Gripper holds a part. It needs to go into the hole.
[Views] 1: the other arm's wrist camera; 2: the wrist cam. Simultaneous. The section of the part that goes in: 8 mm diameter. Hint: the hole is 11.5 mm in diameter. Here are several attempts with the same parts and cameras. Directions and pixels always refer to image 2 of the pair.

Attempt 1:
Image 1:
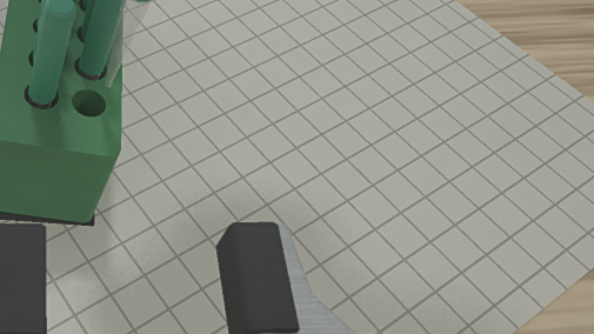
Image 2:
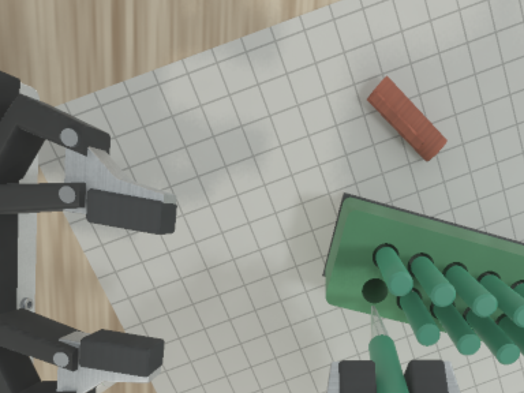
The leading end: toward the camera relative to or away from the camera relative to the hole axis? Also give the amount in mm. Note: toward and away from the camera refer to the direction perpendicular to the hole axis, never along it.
away, 3 mm
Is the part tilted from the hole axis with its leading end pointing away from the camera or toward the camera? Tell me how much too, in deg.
away, 2 deg
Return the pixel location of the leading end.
(373, 307)
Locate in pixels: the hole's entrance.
(375, 290)
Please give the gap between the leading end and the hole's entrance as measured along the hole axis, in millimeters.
11 mm

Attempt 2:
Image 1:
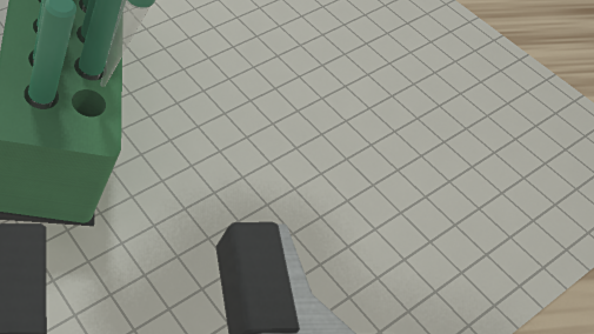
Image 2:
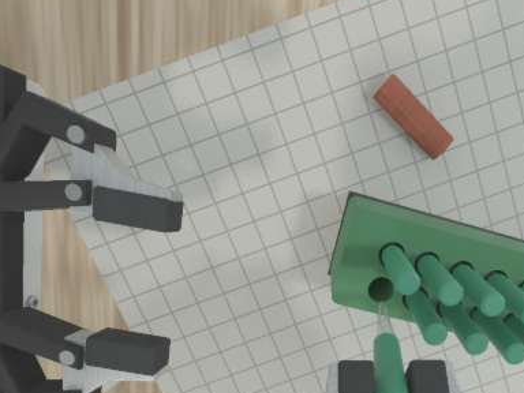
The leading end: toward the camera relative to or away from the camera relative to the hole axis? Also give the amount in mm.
away, 2 mm
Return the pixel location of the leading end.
(381, 302)
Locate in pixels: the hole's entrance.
(381, 289)
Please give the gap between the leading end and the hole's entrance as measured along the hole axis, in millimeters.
10 mm

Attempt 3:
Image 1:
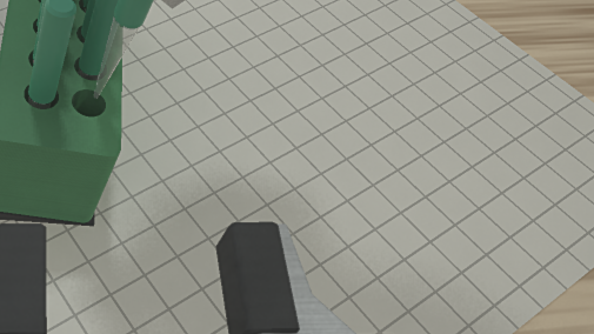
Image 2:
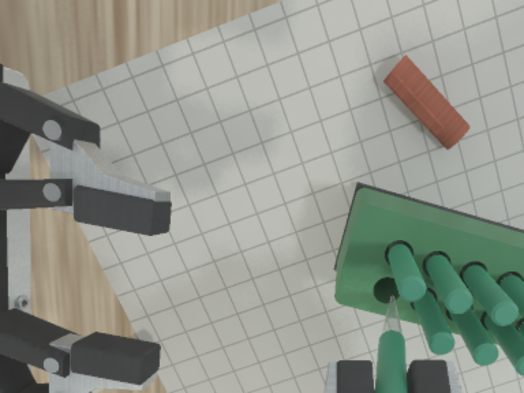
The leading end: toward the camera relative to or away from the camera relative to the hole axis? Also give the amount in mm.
away, 3 mm
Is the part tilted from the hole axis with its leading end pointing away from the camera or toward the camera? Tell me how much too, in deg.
away, 2 deg
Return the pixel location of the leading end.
(392, 297)
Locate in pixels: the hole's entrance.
(387, 290)
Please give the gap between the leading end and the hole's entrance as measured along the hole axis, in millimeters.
0 mm

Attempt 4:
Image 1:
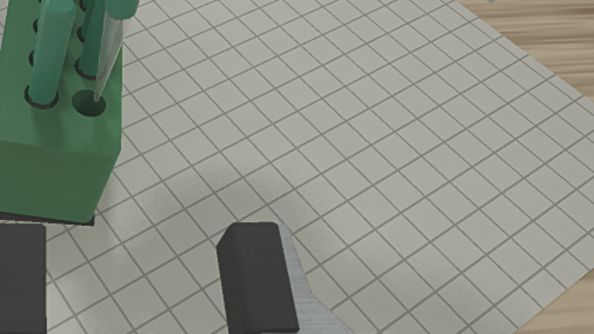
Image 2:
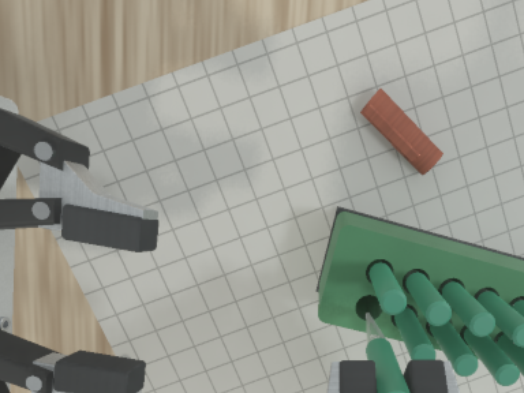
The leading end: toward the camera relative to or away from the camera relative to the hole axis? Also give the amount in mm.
away, 2 mm
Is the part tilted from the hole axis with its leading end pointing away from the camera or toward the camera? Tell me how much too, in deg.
away, 3 deg
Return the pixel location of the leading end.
(367, 314)
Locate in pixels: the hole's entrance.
(369, 308)
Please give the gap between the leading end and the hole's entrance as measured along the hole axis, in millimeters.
2 mm
